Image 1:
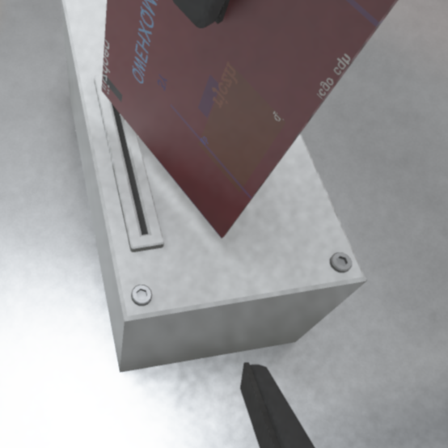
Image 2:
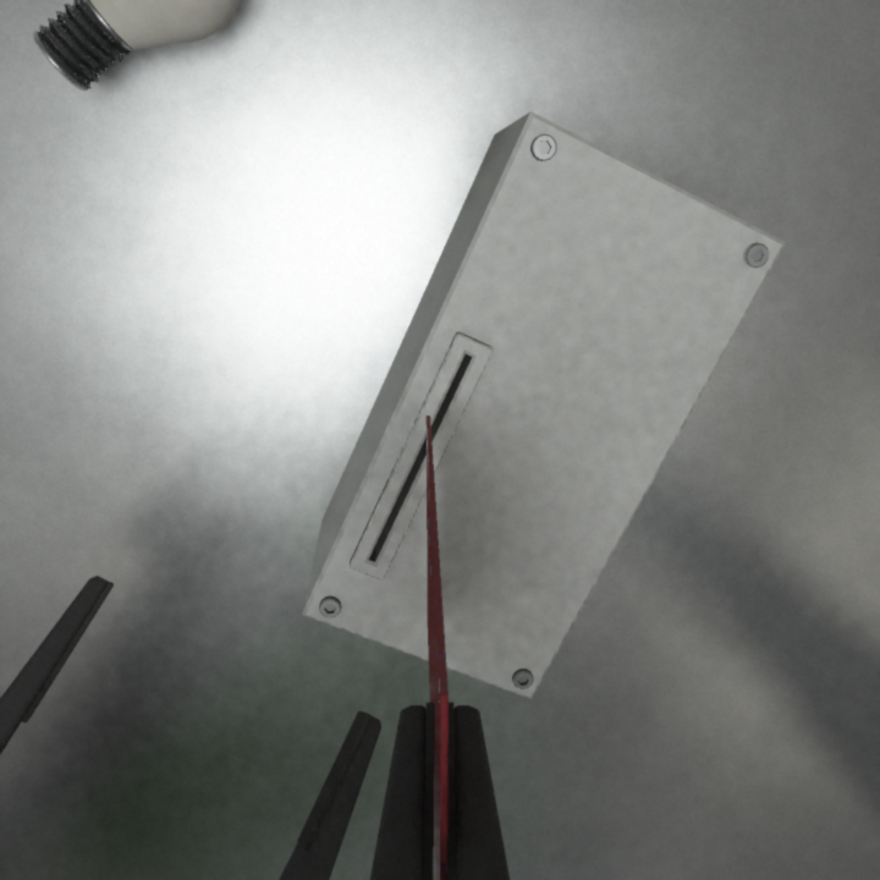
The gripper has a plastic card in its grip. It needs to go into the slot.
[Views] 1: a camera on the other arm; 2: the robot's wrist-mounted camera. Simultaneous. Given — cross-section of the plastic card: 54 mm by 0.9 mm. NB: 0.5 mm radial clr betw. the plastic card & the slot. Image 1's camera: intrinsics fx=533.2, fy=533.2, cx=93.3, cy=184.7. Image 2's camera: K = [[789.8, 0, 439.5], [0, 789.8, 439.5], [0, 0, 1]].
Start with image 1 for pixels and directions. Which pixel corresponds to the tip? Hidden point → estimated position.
(158, 159)
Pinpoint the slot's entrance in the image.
(125, 150)
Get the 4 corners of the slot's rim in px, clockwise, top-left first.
(107, 82), (112, 82), (148, 231), (141, 232)
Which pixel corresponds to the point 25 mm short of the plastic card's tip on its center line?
(173, 109)
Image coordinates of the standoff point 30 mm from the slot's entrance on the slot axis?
(129, 81)
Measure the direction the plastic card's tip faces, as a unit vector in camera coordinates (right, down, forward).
[-0.02, 0.42, 0.91]
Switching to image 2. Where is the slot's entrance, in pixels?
(418, 462)
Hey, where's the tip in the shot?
(428, 526)
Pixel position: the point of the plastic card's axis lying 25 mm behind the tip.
(431, 590)
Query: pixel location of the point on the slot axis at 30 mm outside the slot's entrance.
(423, 511)
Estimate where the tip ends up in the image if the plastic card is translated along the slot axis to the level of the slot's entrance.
(427, 512)
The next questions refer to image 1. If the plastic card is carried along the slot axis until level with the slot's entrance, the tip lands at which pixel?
(156, 176)
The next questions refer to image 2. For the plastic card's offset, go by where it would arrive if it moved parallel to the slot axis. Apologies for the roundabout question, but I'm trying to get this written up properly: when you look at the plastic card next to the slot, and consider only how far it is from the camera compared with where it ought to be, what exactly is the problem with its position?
It's too far from the camera
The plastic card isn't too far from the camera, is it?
Yes, it is.
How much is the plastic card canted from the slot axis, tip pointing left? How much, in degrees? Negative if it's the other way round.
-2
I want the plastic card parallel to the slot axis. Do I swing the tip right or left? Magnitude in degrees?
2° left
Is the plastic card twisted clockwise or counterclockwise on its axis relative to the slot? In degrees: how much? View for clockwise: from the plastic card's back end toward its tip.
25° counterclockwise
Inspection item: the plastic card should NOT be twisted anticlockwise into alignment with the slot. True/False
True
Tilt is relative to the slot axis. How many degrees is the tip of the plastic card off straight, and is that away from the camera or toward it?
6°, toward the camera
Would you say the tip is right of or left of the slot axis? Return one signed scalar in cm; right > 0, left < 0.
0.07
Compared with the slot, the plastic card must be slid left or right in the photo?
Left
